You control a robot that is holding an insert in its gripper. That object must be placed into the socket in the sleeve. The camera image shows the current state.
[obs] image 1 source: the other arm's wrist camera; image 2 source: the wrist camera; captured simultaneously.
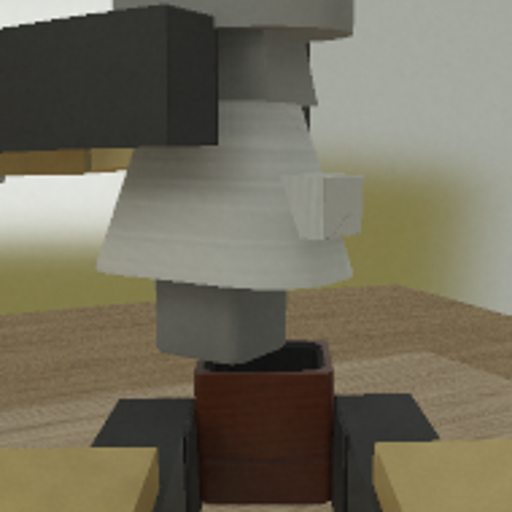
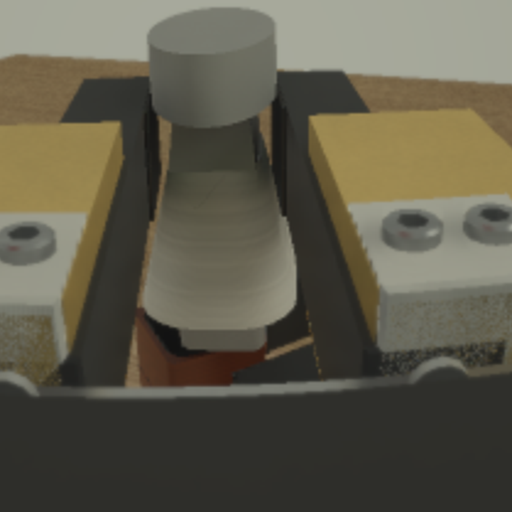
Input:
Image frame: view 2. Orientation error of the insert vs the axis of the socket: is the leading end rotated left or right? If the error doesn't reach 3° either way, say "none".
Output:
none

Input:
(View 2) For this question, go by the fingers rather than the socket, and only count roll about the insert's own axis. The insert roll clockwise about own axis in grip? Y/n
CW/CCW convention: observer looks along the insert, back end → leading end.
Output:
Yes

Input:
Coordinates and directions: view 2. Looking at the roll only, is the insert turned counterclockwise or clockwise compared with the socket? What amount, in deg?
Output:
Clockwise, 30°

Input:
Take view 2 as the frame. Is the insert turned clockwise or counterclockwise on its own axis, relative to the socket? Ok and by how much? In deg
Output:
Clockwise, 30°

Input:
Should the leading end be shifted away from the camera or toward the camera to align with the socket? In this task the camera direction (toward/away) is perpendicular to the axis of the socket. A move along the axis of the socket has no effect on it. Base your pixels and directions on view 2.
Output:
Away

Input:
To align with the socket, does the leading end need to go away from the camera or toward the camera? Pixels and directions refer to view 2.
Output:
Away

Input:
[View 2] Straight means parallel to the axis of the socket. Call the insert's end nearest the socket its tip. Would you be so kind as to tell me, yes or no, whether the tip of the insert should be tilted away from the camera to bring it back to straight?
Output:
Yes

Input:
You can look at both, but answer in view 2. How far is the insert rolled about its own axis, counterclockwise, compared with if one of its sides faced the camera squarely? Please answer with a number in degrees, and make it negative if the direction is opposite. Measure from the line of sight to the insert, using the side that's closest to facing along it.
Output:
-5
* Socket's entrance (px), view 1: x=264, y=355
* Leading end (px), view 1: x=221, y=348
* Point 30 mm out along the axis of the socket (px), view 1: x=260, y=184
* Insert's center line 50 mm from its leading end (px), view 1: x=225, y=54
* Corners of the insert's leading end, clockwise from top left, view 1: x=154, y=351, x=208, y=333, x=287, y=345, x=236, y=366
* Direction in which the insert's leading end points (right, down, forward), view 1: [-0.01, 0.95, 0.31]
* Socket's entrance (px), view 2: x=198, y=322
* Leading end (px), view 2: x=225, y=328
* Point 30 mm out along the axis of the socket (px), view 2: x=194, y=202
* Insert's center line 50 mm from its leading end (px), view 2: x=215, y=103
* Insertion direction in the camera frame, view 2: [0.03, 0.95, 0.30]
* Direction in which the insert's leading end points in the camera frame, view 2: [0.05, 0.96, 0.26]
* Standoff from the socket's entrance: 2.2 mm
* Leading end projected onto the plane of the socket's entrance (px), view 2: x=225, y=336
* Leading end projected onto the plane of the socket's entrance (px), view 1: x=222, y=360
